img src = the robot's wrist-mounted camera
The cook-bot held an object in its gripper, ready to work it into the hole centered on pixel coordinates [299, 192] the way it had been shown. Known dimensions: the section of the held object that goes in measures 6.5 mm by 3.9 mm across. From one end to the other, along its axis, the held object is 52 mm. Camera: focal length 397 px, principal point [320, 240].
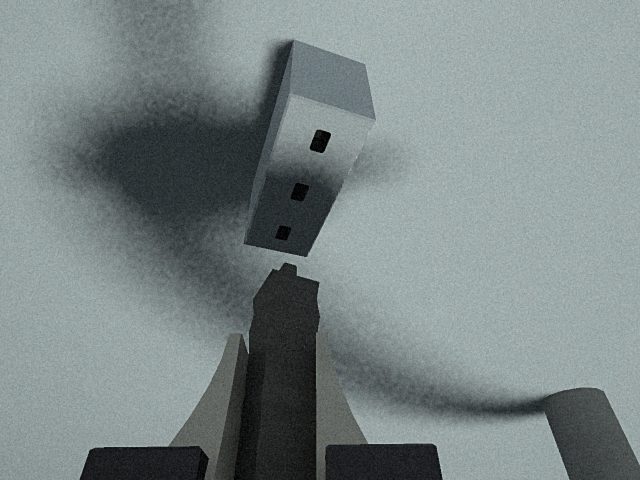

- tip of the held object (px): [286, 270]
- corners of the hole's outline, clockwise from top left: [296, 182], [309, 185], [303, 202], [289, 198]
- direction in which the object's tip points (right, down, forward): [-0.01, -0.74, 0.67]
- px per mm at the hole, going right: 3.4
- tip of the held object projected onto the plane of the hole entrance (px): [289, 214]
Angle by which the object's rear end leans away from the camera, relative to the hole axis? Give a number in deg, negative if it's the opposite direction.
0
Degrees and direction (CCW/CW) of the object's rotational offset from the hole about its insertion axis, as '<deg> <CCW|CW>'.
7 CW
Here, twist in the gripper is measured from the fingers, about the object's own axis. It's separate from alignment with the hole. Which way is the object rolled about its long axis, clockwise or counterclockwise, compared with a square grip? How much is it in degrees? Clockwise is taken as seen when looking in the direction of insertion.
clockwise, 26 degrees
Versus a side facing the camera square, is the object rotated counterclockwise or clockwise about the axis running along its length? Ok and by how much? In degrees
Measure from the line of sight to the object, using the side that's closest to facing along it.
clockwise, 20 degrees
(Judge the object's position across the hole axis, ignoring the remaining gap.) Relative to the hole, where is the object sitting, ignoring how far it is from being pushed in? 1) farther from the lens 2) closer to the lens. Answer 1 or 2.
1
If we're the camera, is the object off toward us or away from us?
away from us
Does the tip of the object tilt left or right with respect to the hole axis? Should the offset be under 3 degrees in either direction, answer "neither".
neither
